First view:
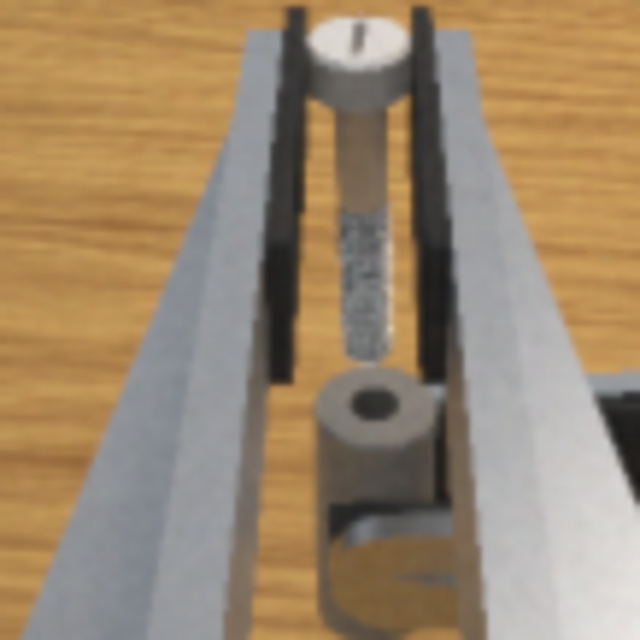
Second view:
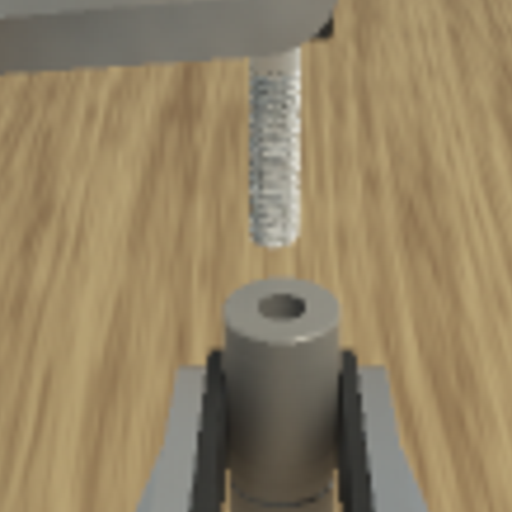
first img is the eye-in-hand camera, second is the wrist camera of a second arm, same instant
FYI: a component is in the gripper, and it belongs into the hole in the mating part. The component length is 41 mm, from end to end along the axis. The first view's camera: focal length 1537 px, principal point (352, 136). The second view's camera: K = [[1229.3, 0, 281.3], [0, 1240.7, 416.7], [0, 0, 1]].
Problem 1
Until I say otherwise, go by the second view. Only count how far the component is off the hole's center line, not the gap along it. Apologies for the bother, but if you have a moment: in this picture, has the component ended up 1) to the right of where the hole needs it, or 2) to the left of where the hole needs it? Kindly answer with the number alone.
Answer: 2
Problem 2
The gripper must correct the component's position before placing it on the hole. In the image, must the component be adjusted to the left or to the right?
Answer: To the right
